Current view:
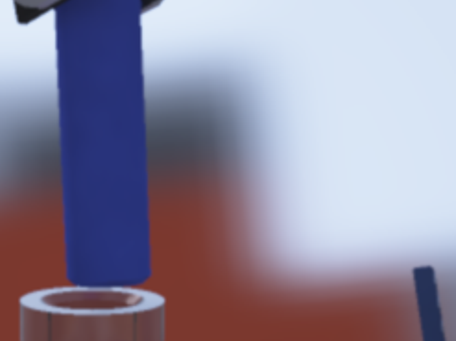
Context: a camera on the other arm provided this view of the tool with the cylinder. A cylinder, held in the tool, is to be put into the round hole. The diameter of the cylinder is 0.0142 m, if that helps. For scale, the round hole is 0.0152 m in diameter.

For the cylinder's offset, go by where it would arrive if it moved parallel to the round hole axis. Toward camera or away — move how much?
3.3 mm away from the camera.
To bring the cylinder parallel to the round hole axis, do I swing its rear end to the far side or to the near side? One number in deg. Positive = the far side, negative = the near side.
-2.5
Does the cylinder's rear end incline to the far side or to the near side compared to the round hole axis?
Far side
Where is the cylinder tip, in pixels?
(109, 283)
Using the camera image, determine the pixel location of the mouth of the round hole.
(92, 299)
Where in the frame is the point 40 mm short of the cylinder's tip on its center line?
(98, 42)
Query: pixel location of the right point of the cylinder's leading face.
(143, 281)
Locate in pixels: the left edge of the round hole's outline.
(48, 299)
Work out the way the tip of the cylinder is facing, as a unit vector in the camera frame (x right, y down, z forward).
[0.04, 0.99, 0.10]
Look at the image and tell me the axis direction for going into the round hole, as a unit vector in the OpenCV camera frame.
[0.00, 0.99, 0.15]
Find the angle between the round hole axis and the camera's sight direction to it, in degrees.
79.0 degrees
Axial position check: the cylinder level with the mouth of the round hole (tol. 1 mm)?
No
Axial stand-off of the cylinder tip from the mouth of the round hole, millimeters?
3.4 mm
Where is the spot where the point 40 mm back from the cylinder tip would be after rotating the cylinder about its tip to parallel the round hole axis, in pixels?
(109, 40)
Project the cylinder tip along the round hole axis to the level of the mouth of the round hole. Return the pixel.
(109, 303)
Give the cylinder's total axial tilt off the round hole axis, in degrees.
3.6 degrees
